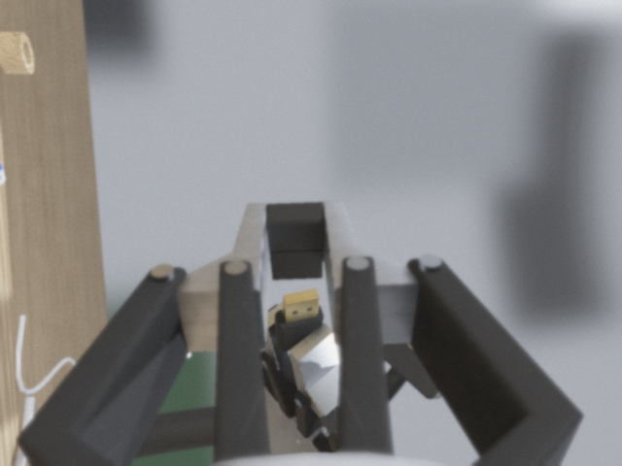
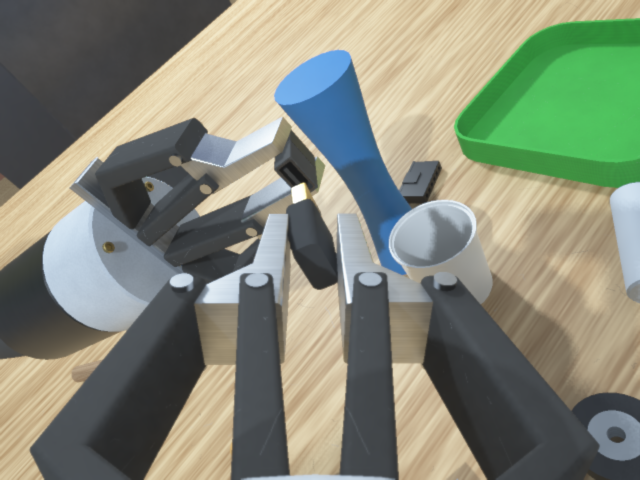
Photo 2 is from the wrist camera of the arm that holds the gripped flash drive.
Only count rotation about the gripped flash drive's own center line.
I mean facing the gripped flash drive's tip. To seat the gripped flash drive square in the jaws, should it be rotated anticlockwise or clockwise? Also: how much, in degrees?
24° anticlockwise

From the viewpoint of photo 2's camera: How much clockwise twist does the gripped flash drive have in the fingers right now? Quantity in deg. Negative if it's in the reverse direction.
-24
